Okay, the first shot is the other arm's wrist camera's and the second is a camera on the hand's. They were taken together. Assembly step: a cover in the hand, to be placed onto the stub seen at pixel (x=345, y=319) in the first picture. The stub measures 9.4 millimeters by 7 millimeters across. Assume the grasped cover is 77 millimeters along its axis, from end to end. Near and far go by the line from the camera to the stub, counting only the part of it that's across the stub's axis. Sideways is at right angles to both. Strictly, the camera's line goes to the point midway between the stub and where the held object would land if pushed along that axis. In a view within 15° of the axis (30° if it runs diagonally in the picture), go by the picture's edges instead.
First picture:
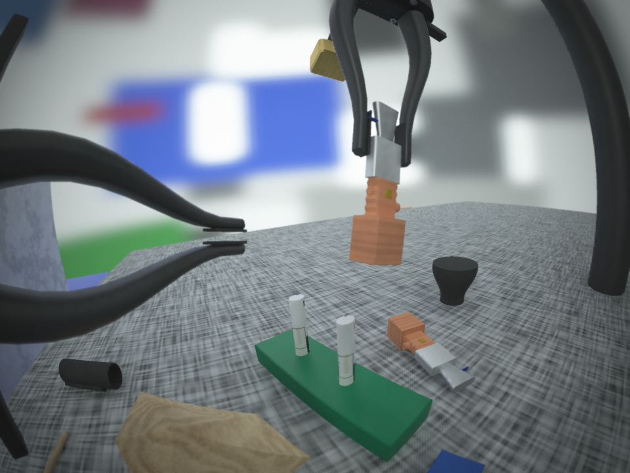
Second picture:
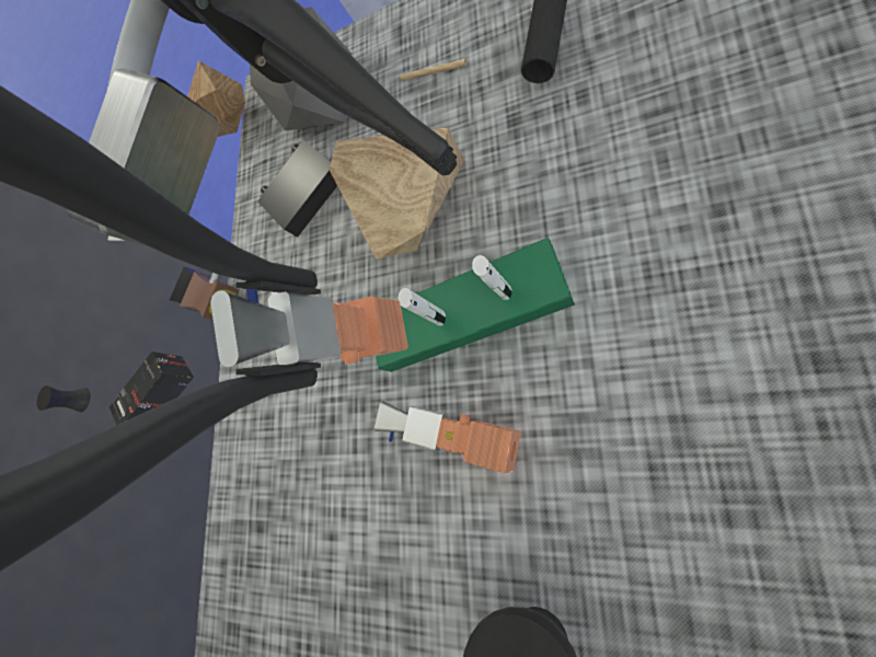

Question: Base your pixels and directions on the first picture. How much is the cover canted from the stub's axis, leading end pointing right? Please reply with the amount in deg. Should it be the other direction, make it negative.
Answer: -8
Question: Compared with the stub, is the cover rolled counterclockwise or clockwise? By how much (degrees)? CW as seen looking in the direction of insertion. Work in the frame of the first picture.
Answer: 9° clockwise
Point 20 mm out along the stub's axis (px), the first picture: (343, 278)
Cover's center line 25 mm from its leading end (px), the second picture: (350, 328)
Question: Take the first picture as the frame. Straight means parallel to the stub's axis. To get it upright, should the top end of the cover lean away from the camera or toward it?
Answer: toward
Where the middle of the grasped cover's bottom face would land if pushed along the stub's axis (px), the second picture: (411, 339)
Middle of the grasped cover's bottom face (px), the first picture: (375, 262)
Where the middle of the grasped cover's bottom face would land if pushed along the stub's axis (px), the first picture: (375, 304)
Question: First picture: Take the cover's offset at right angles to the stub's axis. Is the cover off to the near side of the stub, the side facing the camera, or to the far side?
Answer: far
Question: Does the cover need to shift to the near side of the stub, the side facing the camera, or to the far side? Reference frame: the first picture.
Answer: near
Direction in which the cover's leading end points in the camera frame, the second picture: [0.35, 0.00, 0.94]
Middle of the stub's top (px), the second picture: (405, 297)
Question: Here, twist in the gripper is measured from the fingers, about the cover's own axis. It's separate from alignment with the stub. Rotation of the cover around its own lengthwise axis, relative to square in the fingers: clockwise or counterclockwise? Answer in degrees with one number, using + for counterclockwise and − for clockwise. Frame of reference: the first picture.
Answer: 11
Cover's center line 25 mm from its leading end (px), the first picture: (380, 208)
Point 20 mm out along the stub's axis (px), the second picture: (381, 284)
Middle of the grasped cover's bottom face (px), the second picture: (384, 328)
